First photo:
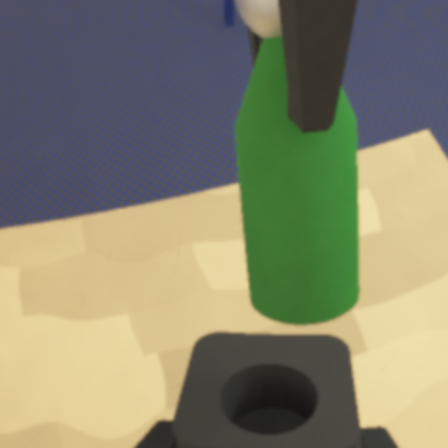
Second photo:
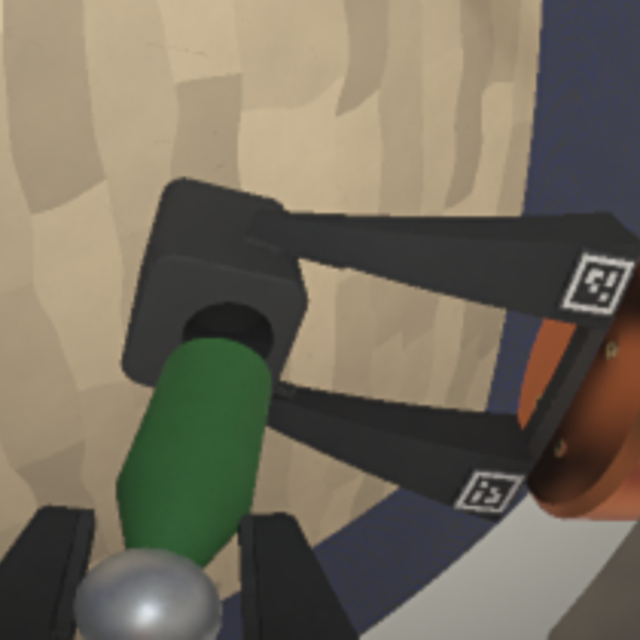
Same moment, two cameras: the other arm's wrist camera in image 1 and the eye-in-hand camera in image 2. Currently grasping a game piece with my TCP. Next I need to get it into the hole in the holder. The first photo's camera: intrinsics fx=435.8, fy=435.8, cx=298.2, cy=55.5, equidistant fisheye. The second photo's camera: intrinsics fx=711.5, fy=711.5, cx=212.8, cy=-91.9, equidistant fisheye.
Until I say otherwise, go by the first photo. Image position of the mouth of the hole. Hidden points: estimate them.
[268, 397]

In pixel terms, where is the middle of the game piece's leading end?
[304, 296]

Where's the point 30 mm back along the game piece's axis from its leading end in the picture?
[297, 157]

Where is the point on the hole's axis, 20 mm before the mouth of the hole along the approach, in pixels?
[265, 342]

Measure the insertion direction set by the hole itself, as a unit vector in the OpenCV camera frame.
[0.00, 0.99, 0.15]

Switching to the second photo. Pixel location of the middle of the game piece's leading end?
[217, 379]

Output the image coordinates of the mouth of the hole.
[227, 340]

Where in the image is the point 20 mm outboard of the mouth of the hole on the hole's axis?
[229, 387]

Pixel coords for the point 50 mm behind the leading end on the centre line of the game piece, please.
[164, 558]

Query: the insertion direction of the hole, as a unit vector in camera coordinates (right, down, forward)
[0.00, 0.02, 1.00]

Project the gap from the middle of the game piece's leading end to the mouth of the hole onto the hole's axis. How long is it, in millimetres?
29 mm

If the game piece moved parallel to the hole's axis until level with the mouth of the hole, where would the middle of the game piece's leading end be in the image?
[216, 309]

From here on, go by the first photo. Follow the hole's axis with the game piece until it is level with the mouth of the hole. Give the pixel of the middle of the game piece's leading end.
[303, 382]

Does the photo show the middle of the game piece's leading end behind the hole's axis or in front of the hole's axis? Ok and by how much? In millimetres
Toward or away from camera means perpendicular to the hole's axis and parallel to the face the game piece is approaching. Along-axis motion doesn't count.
Behind, 5 mm

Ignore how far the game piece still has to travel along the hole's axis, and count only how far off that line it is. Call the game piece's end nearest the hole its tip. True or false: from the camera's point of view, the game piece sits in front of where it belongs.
False

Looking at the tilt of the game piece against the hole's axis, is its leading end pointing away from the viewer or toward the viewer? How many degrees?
Toward, 9°

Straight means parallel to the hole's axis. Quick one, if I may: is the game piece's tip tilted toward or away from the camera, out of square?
Toward

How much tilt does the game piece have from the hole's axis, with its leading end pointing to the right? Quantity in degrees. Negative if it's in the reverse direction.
2

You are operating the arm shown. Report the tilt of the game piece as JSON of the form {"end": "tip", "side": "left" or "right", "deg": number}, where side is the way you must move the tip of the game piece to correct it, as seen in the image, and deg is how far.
{"end": "tip", "side": "left", "deg": 2}

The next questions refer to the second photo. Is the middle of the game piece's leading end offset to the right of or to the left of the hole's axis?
Left

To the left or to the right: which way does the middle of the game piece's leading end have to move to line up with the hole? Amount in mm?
Right, 3 mm
